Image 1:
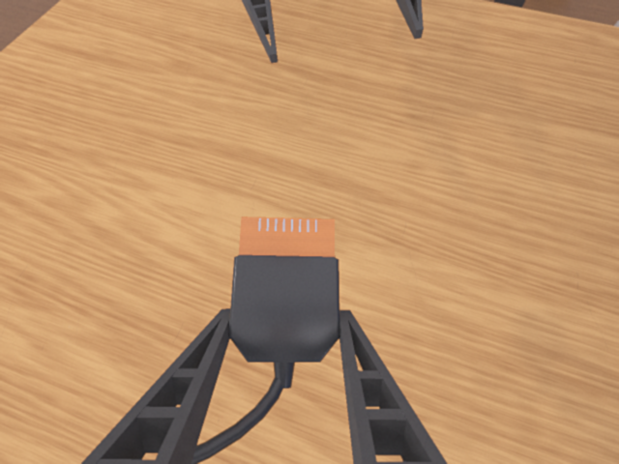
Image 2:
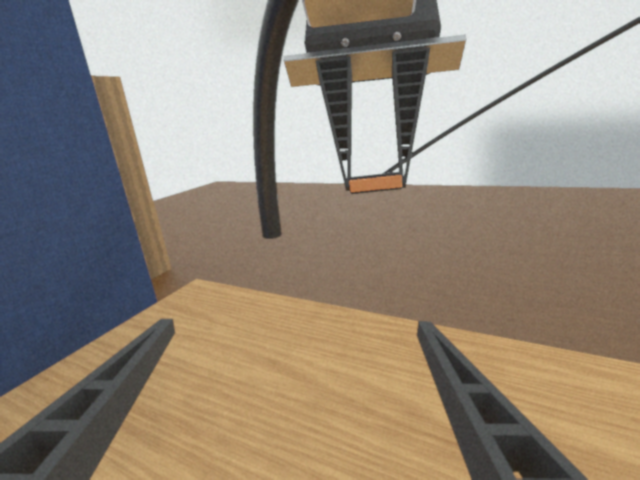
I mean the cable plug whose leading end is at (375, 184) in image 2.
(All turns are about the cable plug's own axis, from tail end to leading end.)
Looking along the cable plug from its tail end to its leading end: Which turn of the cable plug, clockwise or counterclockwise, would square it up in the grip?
Counterclockwise

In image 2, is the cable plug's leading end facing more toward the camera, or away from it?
Toward

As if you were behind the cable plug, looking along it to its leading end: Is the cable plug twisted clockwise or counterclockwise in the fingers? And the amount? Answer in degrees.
Clockwise, 3°
